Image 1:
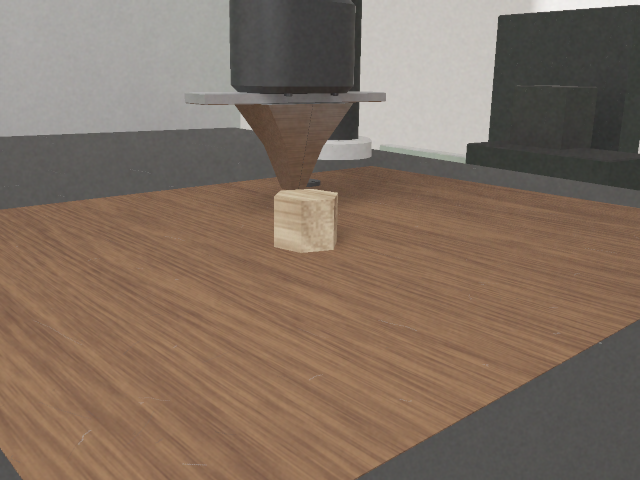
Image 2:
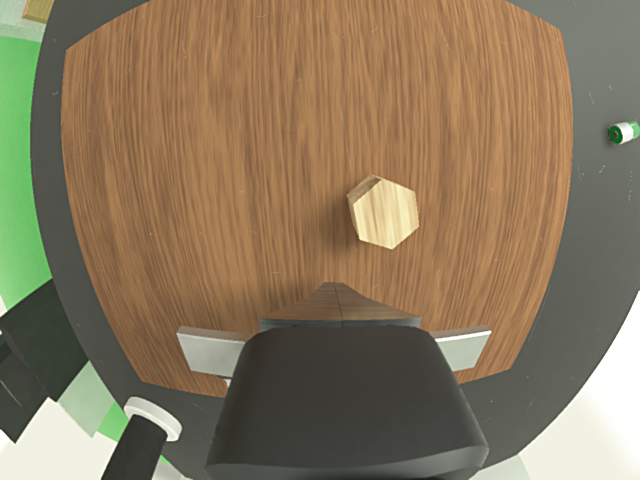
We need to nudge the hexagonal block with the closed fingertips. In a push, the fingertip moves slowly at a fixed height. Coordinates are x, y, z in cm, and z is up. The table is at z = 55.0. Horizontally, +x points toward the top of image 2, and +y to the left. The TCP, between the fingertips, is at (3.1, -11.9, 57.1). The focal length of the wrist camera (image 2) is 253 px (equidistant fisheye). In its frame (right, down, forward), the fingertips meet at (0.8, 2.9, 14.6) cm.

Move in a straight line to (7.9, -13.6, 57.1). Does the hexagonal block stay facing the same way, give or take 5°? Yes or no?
No
